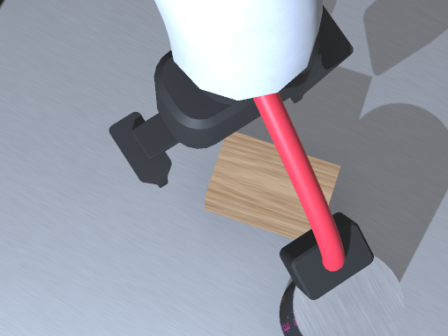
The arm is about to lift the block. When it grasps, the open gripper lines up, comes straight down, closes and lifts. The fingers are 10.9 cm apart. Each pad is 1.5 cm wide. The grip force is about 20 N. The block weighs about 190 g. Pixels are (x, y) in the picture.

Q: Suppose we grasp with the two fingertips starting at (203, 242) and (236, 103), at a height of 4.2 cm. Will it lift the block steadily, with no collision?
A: Yes
